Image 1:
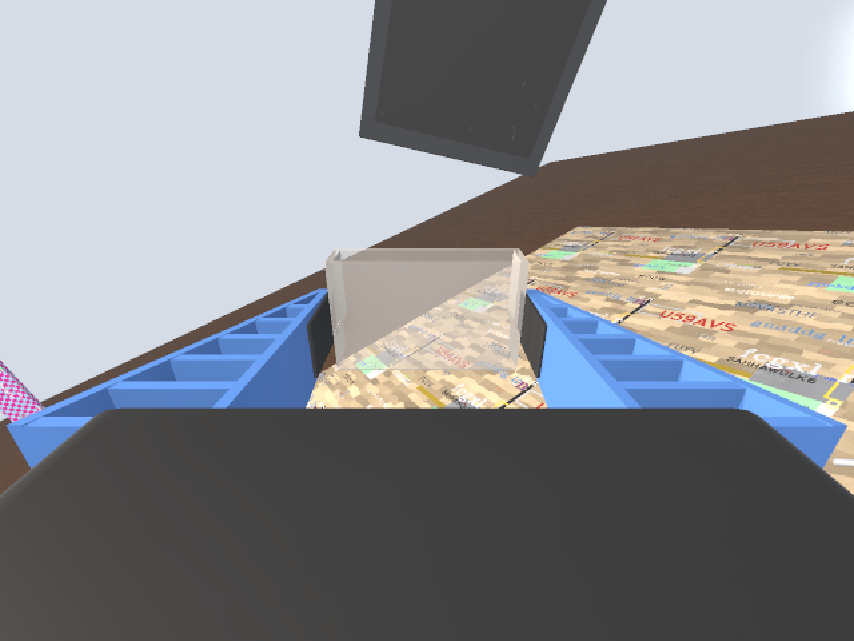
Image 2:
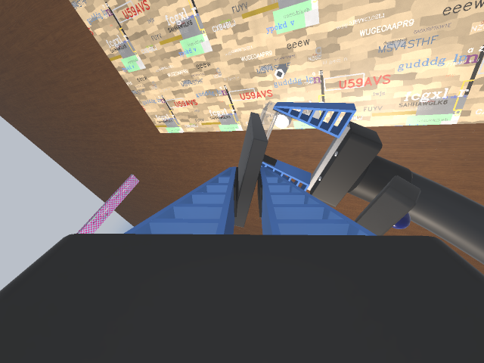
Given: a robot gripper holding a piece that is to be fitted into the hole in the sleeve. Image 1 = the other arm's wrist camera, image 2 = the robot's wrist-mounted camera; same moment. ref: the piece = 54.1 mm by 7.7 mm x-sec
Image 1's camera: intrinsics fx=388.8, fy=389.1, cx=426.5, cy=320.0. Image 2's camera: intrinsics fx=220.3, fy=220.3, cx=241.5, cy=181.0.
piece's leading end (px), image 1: [449, 154]
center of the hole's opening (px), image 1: [426, 255]
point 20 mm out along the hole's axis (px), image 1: [426, 189]
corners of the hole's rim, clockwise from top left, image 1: [340, 250], [513, 250], [521, 260], [332, 260]
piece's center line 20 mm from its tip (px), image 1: [469, 79]
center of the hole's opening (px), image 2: [259, 138]
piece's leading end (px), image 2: [248, 140]
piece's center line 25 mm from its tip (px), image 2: [248, 146]
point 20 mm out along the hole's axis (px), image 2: [255, 145]
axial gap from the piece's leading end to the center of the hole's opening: 29 mm
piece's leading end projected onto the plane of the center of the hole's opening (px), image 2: [255, 130]
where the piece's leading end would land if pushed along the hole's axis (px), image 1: [446, 248]

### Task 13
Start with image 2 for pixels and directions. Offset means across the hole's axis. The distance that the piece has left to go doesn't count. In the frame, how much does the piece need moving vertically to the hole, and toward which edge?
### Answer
9 mm, toward the bottom edge

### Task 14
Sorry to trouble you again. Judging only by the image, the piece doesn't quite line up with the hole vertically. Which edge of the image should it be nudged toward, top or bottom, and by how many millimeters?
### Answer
Bottom, 9 mm

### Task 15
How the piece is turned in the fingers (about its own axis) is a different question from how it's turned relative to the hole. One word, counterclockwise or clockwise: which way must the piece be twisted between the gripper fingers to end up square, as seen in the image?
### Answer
counterclockwise

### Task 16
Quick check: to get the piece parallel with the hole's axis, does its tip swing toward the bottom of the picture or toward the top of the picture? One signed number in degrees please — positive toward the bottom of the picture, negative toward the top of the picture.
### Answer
-9

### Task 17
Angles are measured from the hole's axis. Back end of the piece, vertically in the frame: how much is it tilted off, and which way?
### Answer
9°, up

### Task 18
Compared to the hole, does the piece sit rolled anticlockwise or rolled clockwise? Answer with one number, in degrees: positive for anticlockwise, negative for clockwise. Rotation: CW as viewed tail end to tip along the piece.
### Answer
6

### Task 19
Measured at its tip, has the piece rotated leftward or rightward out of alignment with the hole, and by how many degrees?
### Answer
Leftward, 15°

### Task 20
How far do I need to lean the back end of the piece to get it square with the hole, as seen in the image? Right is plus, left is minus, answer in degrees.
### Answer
-15°

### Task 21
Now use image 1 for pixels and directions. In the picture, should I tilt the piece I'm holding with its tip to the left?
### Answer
No

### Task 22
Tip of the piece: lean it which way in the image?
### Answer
Right

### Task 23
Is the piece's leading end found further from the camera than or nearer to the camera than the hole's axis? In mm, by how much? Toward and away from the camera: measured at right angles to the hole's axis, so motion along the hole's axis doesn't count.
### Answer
further, 8 mm
